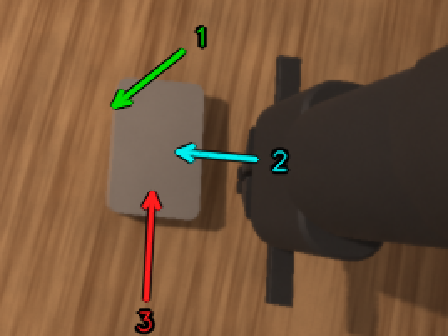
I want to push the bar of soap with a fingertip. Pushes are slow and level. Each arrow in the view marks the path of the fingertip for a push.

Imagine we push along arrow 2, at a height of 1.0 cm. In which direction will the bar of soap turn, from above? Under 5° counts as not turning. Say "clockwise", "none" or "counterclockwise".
none
